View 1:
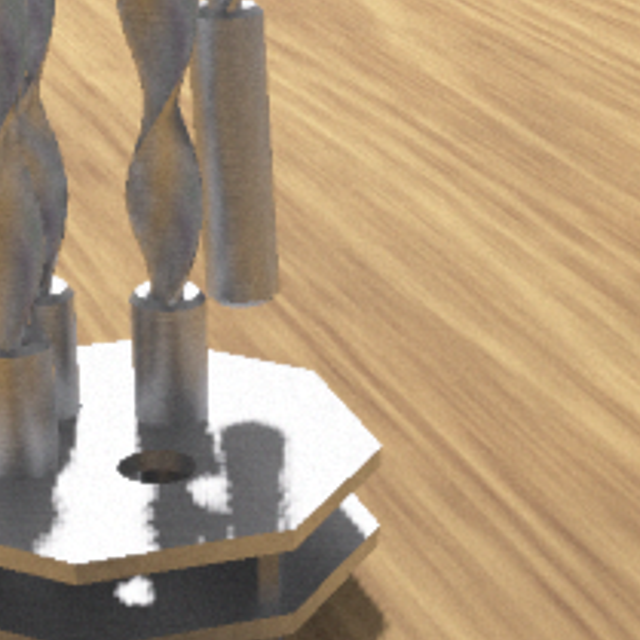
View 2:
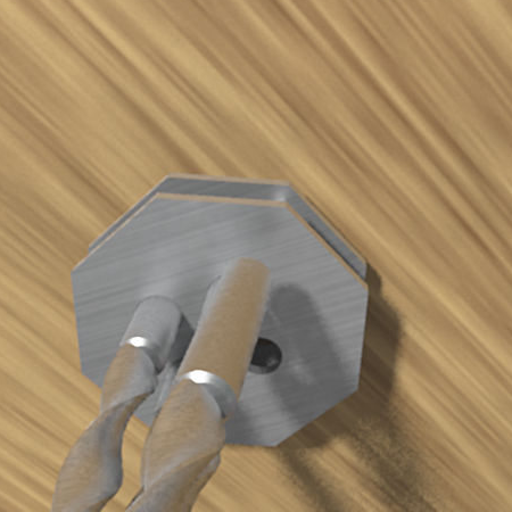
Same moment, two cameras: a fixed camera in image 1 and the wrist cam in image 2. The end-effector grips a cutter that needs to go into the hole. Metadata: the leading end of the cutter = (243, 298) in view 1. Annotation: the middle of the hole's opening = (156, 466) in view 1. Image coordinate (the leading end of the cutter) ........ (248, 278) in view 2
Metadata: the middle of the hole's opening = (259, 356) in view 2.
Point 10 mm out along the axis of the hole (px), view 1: (154, 408)
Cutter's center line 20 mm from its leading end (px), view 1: (235, 180)
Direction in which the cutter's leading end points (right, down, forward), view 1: [0.01, 0.88, 0.47]
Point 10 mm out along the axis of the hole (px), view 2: (256, 378)
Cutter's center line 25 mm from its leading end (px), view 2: (227, 334)
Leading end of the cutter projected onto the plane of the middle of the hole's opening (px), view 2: (255, 247)
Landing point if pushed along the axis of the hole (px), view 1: (244, 387)
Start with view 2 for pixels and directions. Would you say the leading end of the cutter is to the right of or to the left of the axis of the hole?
Left
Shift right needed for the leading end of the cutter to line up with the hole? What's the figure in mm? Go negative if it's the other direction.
6.7
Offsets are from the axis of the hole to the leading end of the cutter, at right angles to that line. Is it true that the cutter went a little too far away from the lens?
No
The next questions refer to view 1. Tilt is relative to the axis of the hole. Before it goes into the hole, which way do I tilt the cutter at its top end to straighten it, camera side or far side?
Camera side
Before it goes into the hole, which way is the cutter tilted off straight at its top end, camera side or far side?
Far side
